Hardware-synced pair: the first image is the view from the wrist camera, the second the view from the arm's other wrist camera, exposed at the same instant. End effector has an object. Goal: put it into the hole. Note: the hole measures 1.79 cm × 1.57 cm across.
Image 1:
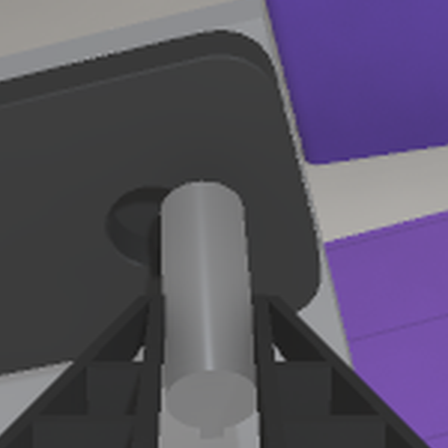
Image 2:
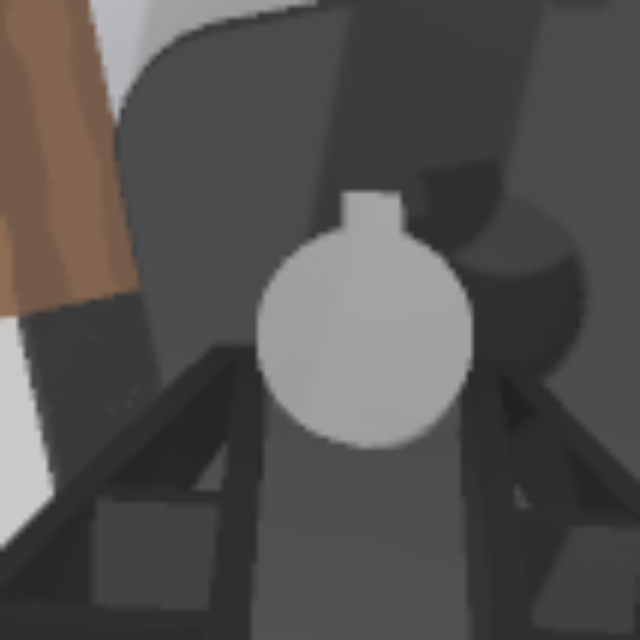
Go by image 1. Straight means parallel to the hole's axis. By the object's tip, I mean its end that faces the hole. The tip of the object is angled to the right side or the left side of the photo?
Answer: It is angled to the left side.
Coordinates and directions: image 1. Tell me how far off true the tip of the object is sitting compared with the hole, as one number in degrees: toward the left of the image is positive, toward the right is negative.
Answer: 3°
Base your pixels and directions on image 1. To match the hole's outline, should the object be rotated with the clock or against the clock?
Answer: against
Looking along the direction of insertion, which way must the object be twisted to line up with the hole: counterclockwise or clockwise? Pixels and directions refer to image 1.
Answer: counterclockwise
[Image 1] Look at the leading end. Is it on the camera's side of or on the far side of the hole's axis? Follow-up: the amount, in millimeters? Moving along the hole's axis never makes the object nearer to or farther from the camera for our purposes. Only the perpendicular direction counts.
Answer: Camera's side, 5.3 mm
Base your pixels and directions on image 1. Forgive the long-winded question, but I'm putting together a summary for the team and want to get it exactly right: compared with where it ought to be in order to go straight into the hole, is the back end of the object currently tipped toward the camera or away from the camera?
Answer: Away
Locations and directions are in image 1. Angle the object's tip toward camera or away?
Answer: away
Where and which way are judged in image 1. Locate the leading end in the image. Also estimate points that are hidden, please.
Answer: (201, 212)
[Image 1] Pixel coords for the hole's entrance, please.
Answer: (153, 228)
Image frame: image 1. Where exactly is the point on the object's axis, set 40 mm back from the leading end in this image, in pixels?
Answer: (212, 399)
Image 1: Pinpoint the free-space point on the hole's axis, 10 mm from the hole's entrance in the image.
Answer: (151, 260)
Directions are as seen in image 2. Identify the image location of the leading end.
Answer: (374, 358)
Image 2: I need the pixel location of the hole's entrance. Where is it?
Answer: (484, 295)
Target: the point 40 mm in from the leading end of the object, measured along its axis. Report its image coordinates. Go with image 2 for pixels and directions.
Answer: (364, 335)
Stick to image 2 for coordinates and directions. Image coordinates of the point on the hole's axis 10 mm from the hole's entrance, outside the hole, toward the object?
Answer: (491, 315)
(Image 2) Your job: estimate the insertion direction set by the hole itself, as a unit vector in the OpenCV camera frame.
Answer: [-0.01, -0.14, 0.99]
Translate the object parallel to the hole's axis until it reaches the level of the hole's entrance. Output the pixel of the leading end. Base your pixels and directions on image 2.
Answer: (373, 352)
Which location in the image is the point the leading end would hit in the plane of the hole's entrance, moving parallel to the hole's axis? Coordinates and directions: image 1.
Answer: (201, 203)
